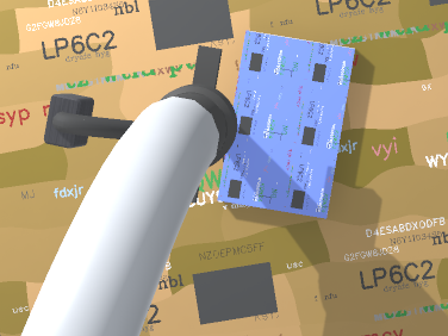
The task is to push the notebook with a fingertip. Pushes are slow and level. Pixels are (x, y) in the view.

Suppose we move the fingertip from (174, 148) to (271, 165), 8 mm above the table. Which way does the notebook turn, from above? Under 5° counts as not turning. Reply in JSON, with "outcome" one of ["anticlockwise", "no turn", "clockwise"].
{"outcome": "anticlockwise"}
